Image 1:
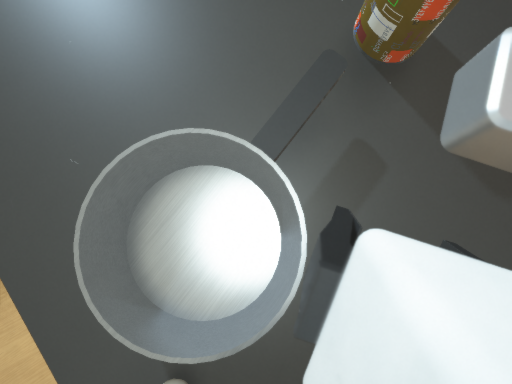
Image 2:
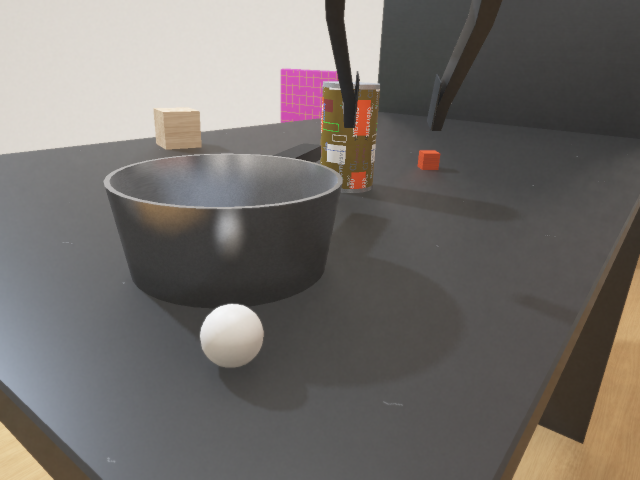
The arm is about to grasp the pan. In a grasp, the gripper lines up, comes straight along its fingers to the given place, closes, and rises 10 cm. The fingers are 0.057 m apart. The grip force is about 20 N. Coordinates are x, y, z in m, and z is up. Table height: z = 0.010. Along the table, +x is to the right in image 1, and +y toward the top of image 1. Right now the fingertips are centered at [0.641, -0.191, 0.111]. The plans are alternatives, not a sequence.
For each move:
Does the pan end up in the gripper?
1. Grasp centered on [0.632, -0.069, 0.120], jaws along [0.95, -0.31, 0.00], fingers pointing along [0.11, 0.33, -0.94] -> No
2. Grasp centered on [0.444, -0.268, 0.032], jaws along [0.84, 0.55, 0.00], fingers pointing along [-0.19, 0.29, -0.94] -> No
